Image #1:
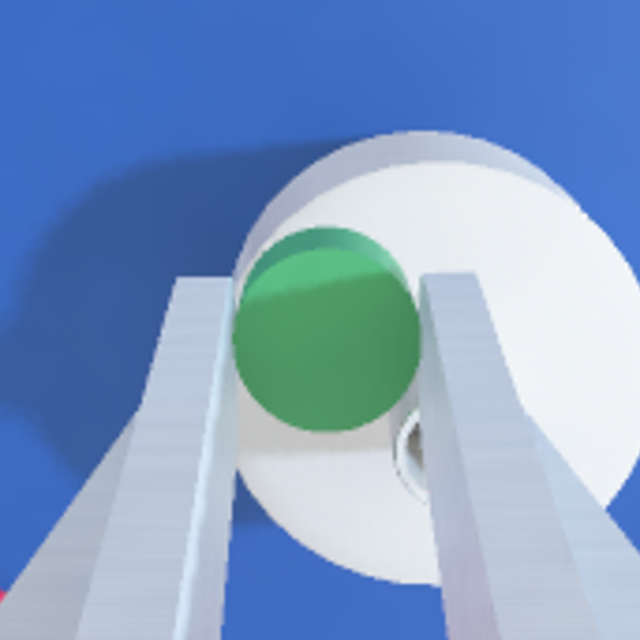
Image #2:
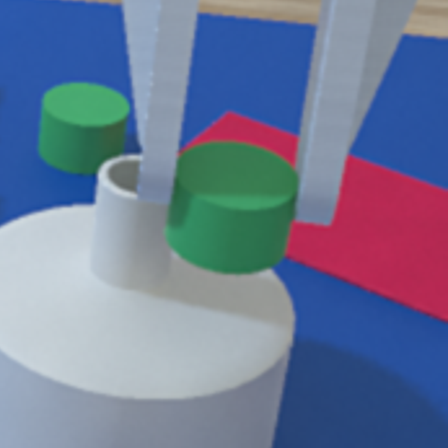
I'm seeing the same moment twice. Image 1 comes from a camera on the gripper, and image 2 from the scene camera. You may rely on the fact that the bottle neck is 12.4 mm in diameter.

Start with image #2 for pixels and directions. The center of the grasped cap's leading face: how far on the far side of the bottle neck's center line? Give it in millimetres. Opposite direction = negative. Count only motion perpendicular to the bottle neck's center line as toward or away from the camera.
-14.6

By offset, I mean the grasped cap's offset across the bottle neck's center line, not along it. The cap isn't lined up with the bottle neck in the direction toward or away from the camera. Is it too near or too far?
Too near

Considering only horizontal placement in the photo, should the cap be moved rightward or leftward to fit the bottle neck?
It should be moved leftward.

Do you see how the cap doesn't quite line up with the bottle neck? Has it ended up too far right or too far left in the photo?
It's ended up too far right.
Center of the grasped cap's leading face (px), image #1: [326, 311]
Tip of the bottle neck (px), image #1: [455, 453]
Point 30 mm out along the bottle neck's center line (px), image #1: [493, 596]
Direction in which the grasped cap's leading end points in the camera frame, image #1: [0.01, -0.16, 0.99]
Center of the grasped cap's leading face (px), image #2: [224, 240]
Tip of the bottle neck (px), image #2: [140, 176]
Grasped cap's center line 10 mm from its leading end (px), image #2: [234, 183]
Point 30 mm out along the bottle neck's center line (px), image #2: [164, 2]
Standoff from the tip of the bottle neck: 0.5 mm
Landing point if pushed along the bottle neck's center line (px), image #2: [224, 242]
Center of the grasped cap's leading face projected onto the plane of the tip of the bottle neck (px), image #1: [326, 309]
